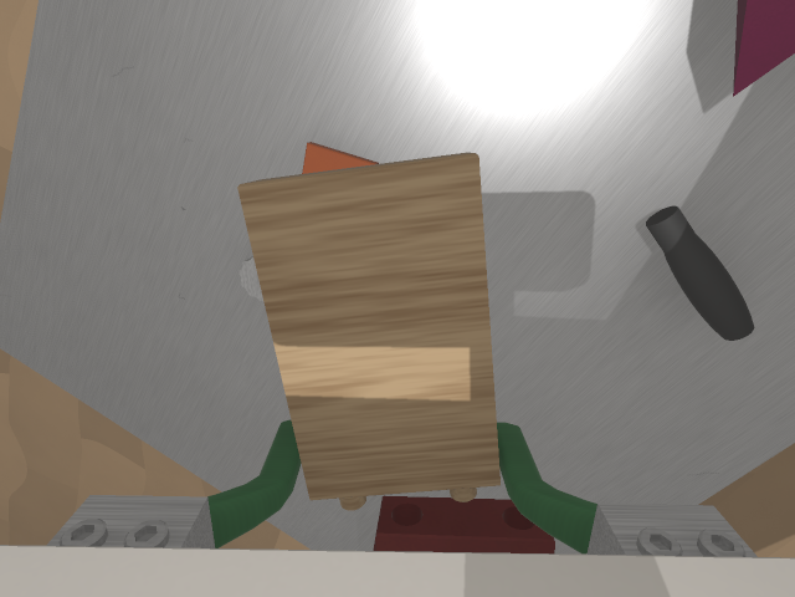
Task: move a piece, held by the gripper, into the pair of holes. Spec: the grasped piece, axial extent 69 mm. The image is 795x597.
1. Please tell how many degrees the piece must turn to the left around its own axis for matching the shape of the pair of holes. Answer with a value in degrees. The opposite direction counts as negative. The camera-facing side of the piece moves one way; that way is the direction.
2
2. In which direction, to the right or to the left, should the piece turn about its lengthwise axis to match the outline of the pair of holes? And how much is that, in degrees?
left, 2°
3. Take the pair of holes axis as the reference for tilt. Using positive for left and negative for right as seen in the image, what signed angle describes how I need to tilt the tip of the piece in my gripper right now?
5°
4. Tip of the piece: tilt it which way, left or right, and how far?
5° to the left
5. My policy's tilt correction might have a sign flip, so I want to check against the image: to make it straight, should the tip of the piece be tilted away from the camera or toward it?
The tip should be tilted toward the camera.
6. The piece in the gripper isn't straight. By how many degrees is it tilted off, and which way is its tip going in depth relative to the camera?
4°, tip away from the camera
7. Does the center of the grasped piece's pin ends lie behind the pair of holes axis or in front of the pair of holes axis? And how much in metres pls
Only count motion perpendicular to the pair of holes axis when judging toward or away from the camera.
behind, 0.001 m
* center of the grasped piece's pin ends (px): (408, 498)
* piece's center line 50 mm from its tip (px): (375, 274)
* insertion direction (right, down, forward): [0.03, 0.97, 0.25]
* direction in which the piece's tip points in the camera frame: [0.13, 0.94, 0.31]
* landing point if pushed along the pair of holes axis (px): (408, 512)
